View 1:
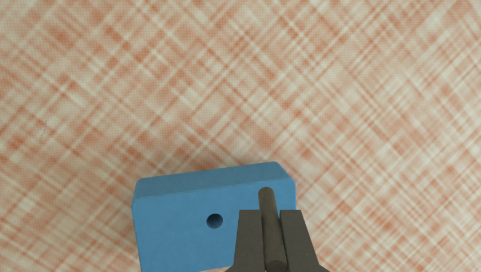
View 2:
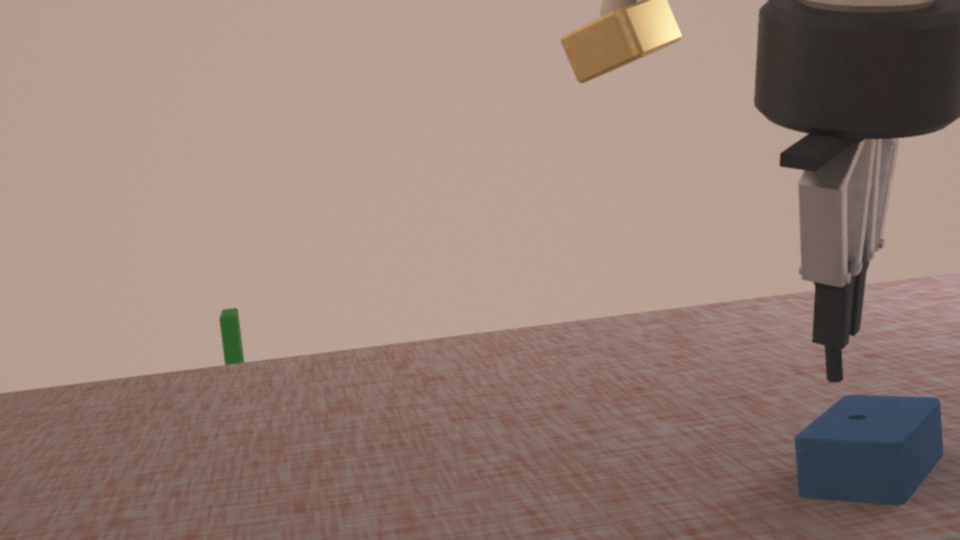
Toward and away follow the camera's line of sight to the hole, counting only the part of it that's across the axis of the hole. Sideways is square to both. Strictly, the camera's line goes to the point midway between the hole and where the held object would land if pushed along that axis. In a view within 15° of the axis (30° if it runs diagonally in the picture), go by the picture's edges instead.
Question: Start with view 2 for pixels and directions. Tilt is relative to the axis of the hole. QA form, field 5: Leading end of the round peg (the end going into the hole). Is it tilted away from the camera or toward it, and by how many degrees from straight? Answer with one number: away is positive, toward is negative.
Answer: 12°
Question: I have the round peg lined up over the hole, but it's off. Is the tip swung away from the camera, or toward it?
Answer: Away from the camera.
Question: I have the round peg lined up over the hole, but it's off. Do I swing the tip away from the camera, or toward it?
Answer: Toward the camera.
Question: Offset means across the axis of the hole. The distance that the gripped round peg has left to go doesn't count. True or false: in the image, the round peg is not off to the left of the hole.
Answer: False
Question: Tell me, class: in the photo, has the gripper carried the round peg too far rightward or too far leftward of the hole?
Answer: It has carried it too far leftward.
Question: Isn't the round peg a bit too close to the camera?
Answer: No
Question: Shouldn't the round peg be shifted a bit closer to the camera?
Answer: Yes
